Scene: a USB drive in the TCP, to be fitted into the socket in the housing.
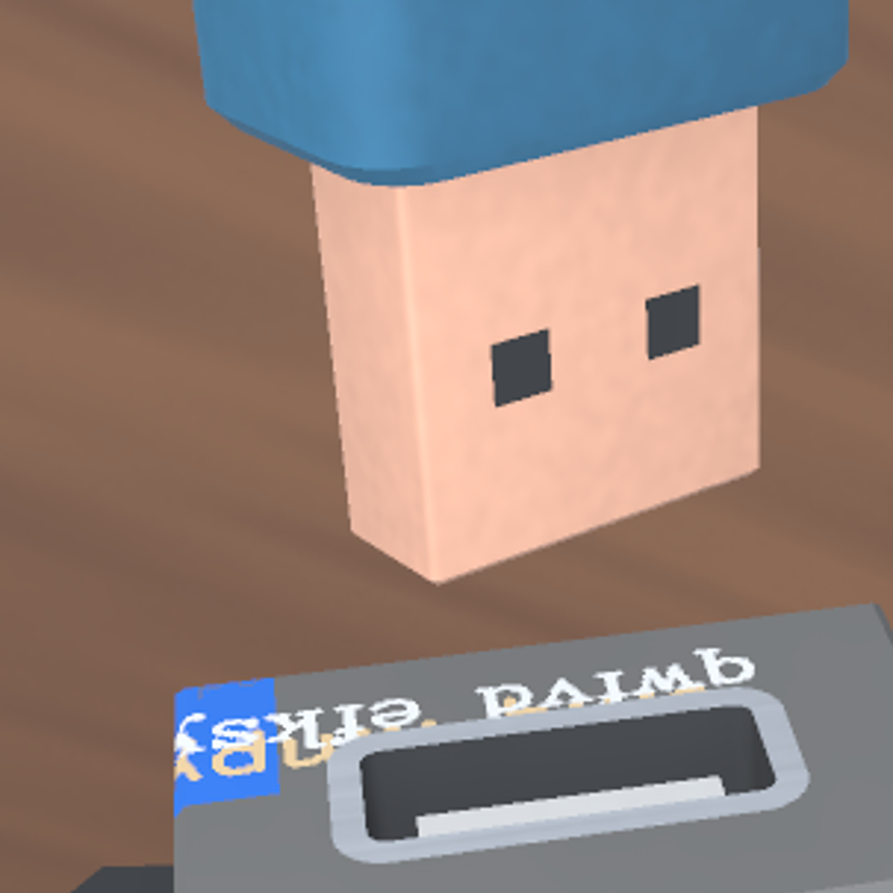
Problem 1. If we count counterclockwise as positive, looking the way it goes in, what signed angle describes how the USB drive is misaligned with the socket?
29°
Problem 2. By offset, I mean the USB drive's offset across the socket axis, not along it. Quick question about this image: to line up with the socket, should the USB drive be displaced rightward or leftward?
It should be displaced leftward.
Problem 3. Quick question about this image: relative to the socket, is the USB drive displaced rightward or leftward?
It's displaced rightward.
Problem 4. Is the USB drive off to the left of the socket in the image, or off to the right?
It's off to the right.
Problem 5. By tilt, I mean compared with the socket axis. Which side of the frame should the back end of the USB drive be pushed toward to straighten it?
Left
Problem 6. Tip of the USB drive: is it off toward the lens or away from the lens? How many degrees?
Toward the lens, 2°
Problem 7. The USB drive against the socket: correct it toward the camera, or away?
toward the camera
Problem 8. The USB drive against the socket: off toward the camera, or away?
away
